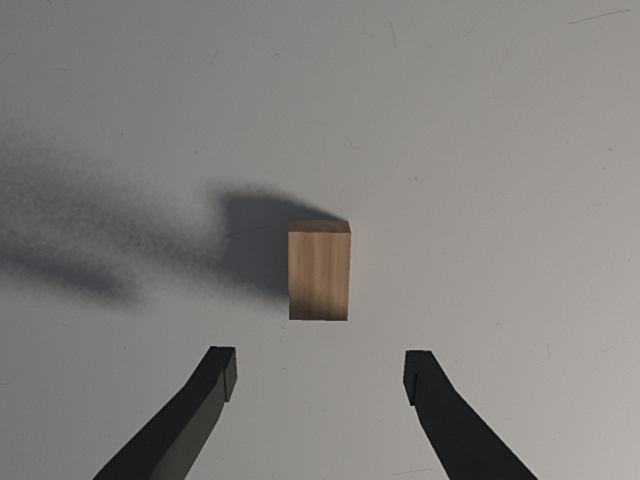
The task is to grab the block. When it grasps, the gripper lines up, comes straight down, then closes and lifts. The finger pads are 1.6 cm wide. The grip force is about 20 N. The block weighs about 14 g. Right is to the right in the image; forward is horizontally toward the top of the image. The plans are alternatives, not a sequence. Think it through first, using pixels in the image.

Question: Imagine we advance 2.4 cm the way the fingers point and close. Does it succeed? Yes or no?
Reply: Open fingertips: [247, 333] and [393, 336]
Their height above the table: 0.9 cm
Way in: clear.
Between the pads: nothing. They close 0.7 cm to the side of it.
Answer: No

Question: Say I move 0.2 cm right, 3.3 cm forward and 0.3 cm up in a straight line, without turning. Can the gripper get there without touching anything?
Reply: Path of the gripper's tip: [320, 364] to [325, 297]
Height above the table: 3.3 cm to 3.6 cm
Nothing is in the way.
Answer: Yes

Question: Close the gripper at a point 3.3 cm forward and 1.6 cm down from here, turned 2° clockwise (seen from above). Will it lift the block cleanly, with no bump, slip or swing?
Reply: Open fingertips: [240, 275] and [402, 283]
Their height above the table: 1.7 cm
Way in: clear.
The fingers overlap it by 0.5 cm from their tips.
Width at the pads: 2.6 cm
Once gripped, the pads press on it head-on.
Weight: about 14 g
Center of mass: [319, 269], 0.3 cm horizontally from the middle of where it's gripped
The pads can hold that.
Answer: Yes

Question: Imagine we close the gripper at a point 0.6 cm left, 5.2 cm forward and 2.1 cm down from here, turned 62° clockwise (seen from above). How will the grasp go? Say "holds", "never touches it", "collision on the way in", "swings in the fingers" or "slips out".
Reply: Open fingertips: [266, 161] and [341, 301]
Their height above the table: 1.2 cm
Way in: a finger hits the block at [327, 318].
Answer: collision on the way in

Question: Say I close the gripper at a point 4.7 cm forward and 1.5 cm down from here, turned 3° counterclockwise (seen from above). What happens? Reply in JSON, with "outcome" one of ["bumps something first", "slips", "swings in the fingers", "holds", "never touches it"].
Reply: Open fingertips: [238, 253] and [404, 248]
Their height above the table: 1.7 cm
Way in: clear.
The fingers overlap it by 0.5 cm from their tips.
Width at the pads: 2.6 cm
Once gripped, the pads press on it head-on.
Weight: about 14 g
Center of mass: [319, 269], 1.1 cm horizontally from the middle of where it's gripped
The pads can hold that.
Answer: {"outcome": "holds"}
